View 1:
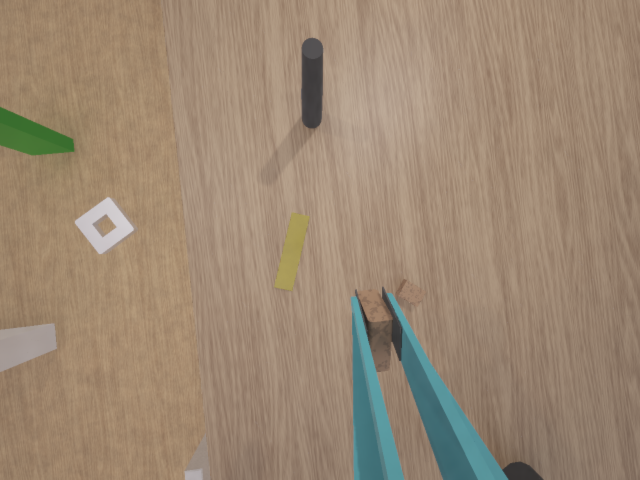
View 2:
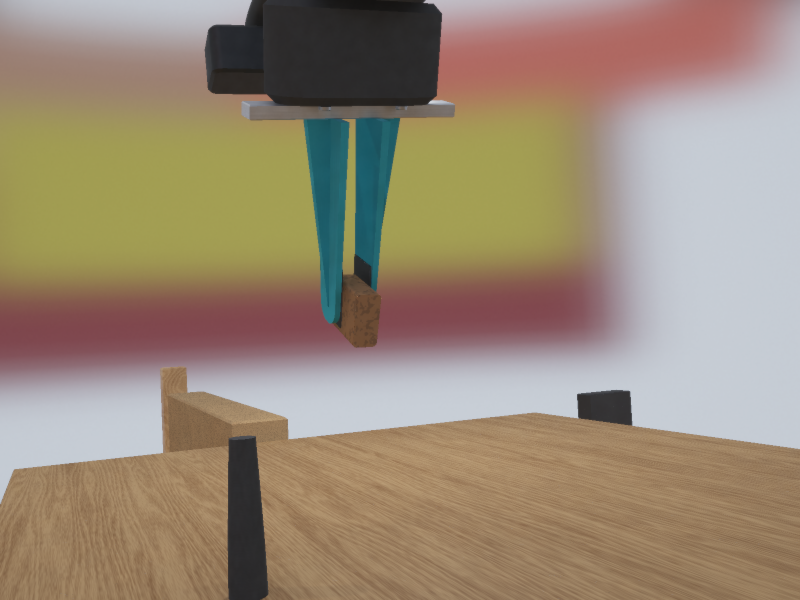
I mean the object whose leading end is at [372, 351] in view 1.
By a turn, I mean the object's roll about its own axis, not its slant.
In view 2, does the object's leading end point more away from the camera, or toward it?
toward

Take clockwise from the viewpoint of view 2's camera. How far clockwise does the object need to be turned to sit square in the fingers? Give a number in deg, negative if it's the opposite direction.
-5

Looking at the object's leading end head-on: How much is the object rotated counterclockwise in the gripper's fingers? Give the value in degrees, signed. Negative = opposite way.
-5

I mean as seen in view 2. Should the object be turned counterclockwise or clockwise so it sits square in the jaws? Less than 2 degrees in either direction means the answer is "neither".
counterclockwise

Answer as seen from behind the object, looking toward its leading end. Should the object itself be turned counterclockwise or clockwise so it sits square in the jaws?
clockwise
